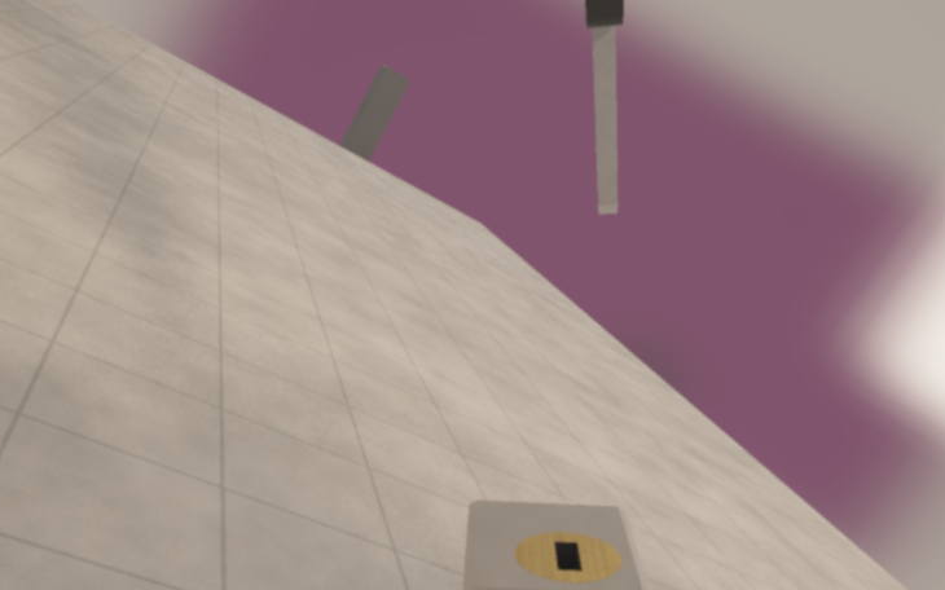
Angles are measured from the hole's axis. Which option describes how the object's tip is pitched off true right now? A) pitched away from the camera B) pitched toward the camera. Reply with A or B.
A

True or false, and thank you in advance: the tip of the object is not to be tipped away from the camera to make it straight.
True

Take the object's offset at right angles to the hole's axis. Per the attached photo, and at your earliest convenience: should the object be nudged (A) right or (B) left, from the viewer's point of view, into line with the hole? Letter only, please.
B

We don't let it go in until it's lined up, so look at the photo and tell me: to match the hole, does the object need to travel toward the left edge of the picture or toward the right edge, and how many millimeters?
Toward the left edge, 1.4 mm

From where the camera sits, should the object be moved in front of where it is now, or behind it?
in front

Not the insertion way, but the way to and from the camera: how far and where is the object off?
5.9 mm too far from the camera

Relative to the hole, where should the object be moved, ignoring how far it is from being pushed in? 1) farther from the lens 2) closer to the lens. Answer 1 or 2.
2

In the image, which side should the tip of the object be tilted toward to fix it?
Left

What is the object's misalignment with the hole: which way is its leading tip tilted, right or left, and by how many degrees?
Right, 5 degrees

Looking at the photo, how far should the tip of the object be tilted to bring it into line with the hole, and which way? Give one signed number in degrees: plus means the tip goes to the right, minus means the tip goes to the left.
-5°
